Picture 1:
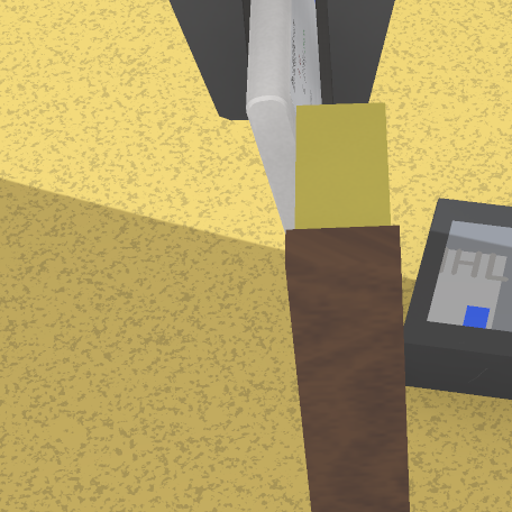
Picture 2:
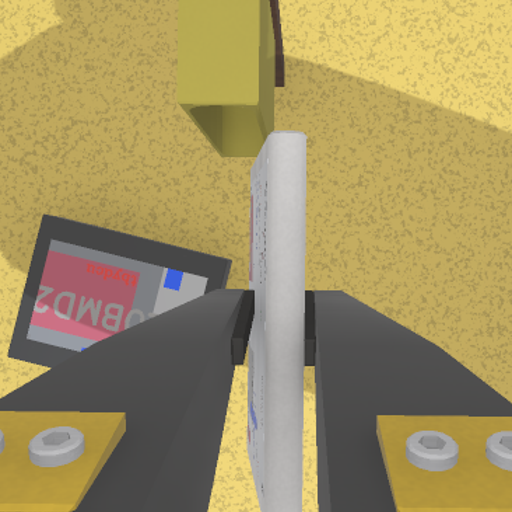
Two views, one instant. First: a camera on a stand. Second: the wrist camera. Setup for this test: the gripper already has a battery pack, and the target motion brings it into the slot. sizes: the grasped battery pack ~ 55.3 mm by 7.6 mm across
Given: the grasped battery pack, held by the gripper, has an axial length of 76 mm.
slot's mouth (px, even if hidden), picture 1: (349, 234)
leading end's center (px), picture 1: (298, 211)
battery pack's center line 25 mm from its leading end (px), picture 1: (299, 124)
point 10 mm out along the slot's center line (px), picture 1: (348, 197)
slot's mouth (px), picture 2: (235, 136)
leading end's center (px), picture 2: (274, 153)
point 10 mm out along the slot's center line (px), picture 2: (234, 178)
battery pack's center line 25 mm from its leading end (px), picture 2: (272, 260)
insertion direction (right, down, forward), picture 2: [0.01, -1.00, 0.01]
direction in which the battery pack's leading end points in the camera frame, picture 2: [0.01, -1.00, 0.01]
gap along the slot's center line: 4.3 mm
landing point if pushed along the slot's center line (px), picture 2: (274, 134)
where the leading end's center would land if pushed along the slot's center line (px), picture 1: (298, 227)

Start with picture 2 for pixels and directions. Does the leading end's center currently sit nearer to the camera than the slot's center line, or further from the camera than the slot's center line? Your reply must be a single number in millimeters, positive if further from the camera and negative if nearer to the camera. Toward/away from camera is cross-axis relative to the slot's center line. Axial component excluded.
-2.9

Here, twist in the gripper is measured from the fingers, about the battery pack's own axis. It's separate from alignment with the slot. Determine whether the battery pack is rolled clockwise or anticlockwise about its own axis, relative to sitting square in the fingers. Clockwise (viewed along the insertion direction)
clockwise

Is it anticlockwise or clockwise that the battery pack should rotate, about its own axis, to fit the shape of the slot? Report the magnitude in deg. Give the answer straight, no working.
9 degrees anticlockwise

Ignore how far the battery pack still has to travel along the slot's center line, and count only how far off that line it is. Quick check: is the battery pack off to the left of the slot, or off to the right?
It's off to the right.

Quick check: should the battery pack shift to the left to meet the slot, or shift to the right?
It should shift to the left.

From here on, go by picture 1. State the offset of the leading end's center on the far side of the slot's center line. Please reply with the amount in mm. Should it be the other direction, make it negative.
-1.7
